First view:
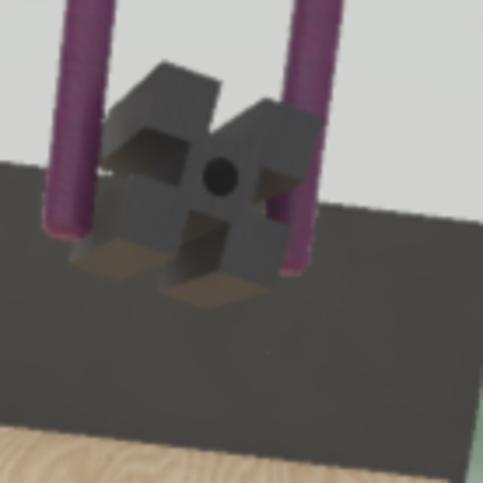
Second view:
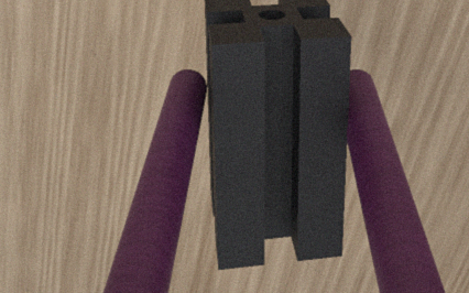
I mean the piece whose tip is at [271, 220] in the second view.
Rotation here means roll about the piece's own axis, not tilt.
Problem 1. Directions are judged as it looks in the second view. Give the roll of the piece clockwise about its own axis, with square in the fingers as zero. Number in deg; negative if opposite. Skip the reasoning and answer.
-9
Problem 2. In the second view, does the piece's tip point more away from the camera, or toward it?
away
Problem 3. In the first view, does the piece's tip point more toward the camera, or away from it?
toward
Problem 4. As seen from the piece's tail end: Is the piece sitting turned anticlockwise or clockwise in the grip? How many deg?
9 degrees anticlockwise
